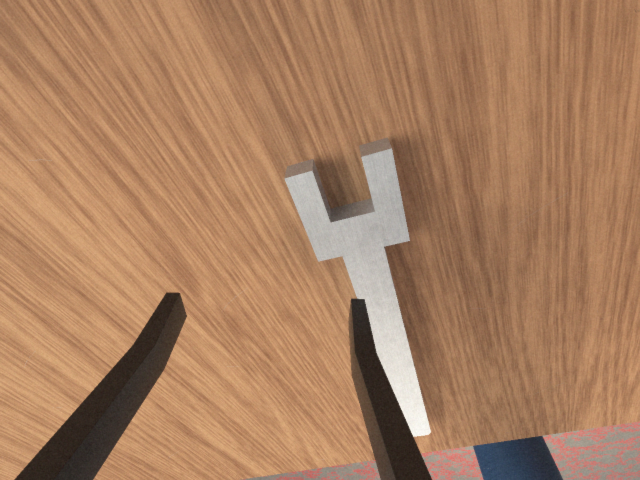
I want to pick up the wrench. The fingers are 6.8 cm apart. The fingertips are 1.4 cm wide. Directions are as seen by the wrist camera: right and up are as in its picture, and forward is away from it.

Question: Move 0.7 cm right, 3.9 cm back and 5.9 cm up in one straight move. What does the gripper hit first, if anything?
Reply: Nothing

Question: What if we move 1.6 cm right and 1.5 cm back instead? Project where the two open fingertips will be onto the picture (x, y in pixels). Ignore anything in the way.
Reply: (211, 312) and (396, 318)

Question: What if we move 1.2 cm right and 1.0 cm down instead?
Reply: (212, 329) and (378, 335)

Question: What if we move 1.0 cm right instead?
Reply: (207, 305) and (372, 310)
